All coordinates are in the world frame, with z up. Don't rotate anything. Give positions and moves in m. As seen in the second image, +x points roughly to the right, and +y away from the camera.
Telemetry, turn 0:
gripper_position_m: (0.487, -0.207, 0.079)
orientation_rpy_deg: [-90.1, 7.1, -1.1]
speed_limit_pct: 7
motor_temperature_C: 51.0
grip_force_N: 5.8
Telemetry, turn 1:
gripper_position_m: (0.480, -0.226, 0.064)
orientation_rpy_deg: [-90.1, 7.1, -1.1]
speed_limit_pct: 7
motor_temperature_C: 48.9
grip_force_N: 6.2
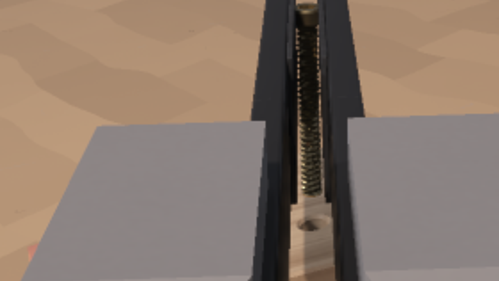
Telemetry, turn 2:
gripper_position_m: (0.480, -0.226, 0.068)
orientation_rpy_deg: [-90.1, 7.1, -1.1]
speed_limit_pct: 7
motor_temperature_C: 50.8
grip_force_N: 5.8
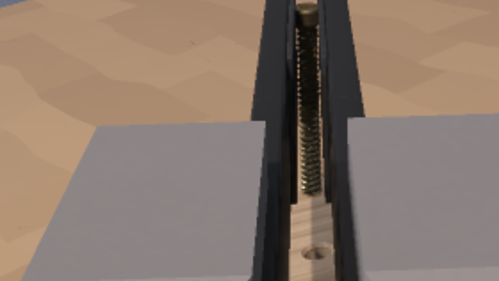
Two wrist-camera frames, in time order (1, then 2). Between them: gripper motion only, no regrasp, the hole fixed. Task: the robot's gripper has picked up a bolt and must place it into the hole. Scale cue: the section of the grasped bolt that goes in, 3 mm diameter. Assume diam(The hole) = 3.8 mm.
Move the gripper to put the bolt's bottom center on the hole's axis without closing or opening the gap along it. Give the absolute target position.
(0.480, -0.230, 0.068)

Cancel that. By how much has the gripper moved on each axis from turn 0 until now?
(-0.007, -0.019, -0.011)

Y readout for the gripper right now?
-0.226 m
